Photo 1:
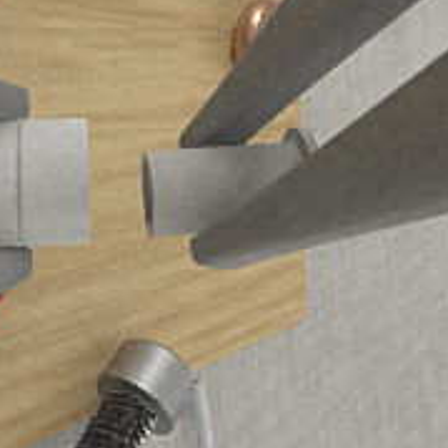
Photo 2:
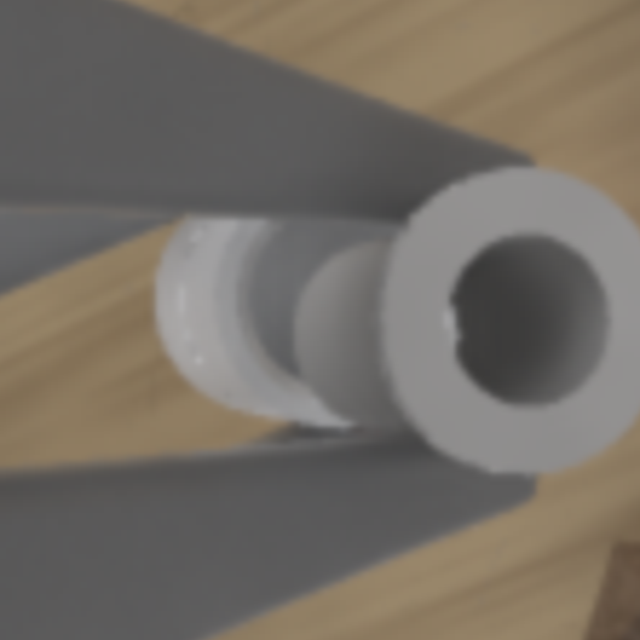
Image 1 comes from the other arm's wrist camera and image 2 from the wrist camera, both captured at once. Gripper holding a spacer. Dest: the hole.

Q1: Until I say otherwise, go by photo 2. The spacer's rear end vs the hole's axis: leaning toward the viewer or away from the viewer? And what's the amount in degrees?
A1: 0°
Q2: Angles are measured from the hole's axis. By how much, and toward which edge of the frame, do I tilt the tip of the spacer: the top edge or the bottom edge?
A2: 3° toward the top edge
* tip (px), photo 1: (147, 195)
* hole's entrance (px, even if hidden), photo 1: (86, 181)
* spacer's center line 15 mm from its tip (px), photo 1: (223, 189)
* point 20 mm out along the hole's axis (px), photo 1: (189, 178)
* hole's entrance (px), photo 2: (346, 297)
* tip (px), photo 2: (387, 335)
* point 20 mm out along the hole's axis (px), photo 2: (422, 297)
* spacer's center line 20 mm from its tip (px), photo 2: (472, 326)
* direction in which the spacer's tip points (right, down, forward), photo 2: [-0.51, 0.08, 0.85]
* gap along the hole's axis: 11.6 mm
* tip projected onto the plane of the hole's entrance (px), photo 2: (346, 333)
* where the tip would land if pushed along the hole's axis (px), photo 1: (87, 196)
